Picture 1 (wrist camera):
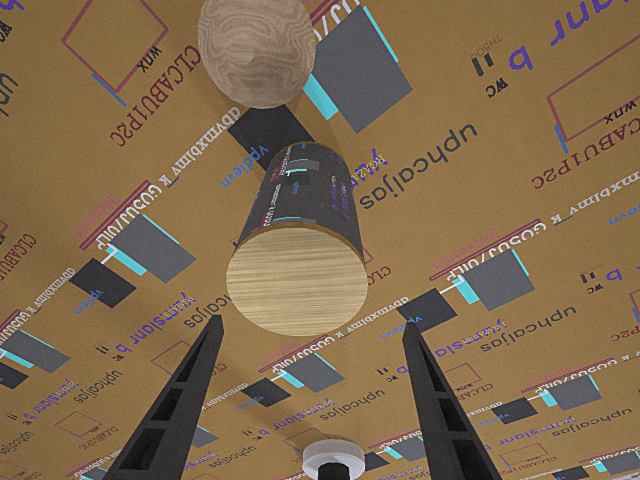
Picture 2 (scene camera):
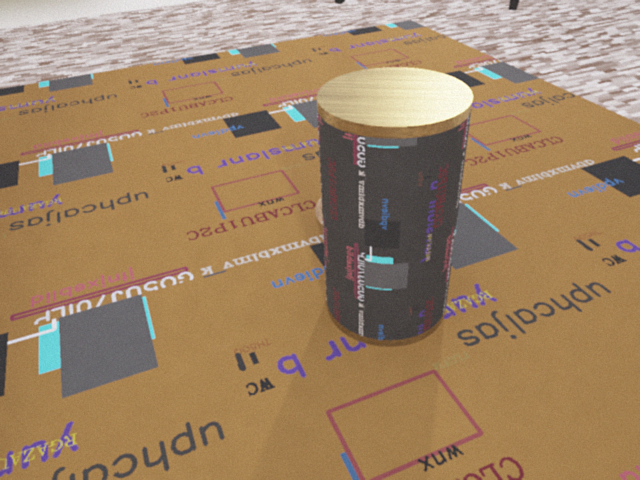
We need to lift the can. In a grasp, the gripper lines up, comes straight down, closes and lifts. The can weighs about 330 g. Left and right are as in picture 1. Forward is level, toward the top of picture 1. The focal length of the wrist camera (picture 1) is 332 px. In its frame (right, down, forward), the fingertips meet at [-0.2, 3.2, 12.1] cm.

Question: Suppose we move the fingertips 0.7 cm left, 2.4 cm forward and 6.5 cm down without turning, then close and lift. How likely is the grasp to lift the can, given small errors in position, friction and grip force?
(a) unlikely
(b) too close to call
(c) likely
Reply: a

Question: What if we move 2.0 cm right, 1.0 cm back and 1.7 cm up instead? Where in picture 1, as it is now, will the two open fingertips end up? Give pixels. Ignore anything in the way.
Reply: [272, 385] and [468, 392]

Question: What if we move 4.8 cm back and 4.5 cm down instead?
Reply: [257, 323] and [376, 328]

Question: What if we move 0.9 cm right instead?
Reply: [248, 324] and [429, 331]

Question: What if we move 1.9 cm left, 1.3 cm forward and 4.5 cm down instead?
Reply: [201, 230] and [346, 236]

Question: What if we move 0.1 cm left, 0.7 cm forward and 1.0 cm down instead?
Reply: [224, 289] and [399, 296]

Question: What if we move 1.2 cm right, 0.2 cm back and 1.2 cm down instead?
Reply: [262, 304] and [428, 311]

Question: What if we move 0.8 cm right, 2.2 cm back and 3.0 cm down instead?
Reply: [263, 308] and [401, 313]

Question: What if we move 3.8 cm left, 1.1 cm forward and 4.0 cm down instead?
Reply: [157, 238] and [305, 244]
